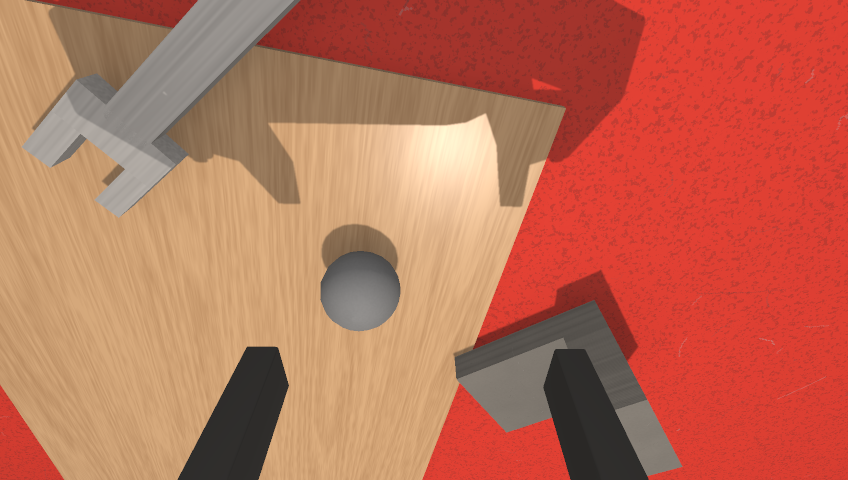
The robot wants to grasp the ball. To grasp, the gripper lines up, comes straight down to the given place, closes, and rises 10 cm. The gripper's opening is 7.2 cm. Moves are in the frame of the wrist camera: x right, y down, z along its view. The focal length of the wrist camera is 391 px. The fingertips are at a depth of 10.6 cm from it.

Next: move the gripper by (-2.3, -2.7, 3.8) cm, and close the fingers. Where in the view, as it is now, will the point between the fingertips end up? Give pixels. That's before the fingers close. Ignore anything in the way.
(356, 260)

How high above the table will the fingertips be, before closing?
2.0 cm

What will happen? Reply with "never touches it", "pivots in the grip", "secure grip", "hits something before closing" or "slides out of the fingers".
slides out of the fingers
